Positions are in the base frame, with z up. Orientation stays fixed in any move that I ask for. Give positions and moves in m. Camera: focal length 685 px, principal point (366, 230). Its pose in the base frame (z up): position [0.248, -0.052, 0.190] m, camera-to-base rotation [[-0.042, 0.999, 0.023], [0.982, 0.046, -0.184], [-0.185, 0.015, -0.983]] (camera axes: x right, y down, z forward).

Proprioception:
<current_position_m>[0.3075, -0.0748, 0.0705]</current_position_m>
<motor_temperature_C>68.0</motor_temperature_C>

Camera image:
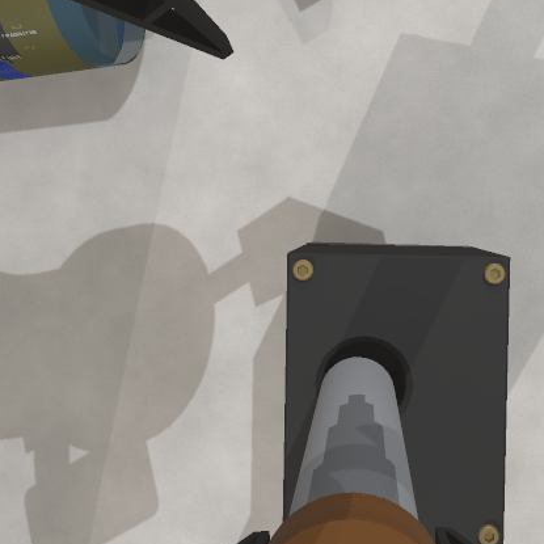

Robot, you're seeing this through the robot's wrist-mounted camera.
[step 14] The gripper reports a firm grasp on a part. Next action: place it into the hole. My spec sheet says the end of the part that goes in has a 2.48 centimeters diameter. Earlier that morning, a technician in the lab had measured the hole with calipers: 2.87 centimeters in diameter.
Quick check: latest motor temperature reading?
68.0 C
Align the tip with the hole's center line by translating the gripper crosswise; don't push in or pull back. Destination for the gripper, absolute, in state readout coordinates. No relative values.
[0.3046, -0.0728, 0.0701]
